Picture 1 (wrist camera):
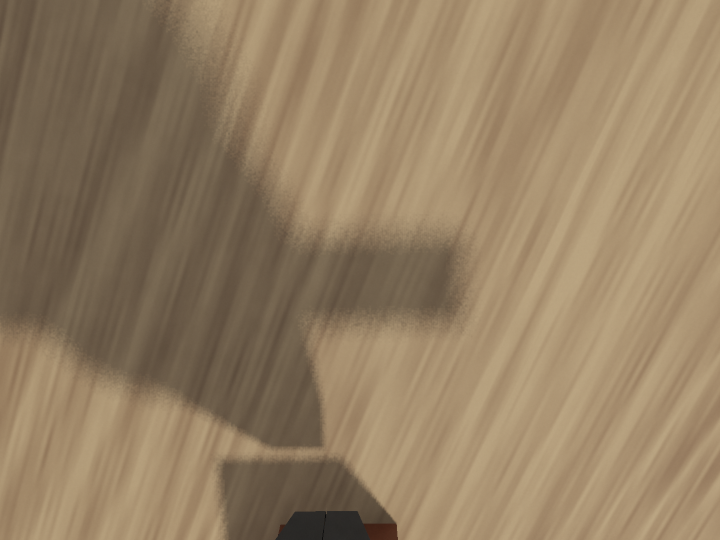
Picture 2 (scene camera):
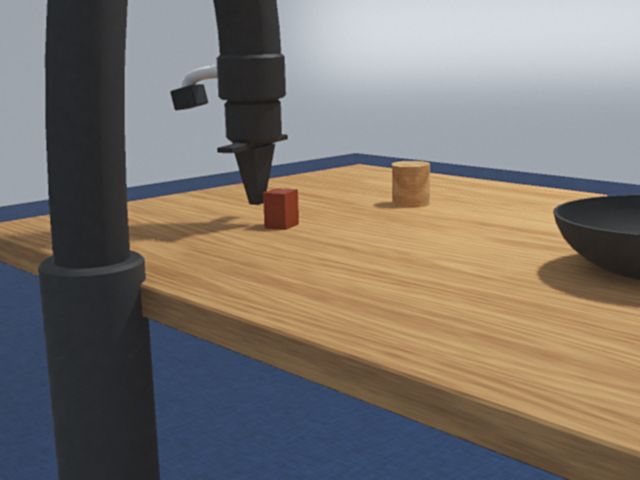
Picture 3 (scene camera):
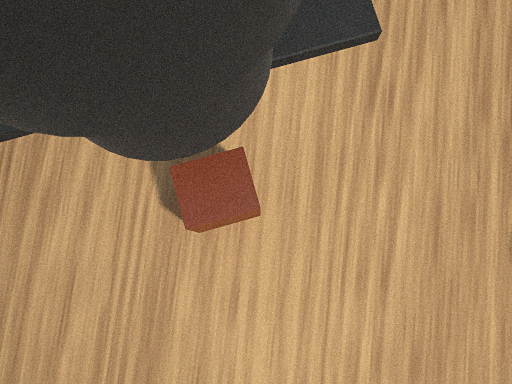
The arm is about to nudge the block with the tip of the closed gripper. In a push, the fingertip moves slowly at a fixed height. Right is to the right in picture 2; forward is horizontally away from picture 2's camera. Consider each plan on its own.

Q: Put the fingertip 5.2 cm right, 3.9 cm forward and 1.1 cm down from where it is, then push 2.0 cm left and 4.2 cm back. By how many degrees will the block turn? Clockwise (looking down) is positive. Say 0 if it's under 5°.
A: 0

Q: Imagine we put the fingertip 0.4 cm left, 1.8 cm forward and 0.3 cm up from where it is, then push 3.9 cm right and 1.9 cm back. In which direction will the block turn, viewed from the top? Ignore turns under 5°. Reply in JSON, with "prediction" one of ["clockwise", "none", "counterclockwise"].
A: {"prediction": "clockwise"}

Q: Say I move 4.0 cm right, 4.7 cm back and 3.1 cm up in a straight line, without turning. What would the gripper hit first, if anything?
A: The block

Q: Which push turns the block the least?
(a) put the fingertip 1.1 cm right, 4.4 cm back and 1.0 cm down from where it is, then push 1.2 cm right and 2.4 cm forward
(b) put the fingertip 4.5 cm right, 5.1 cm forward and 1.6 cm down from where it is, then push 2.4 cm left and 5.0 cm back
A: (a)
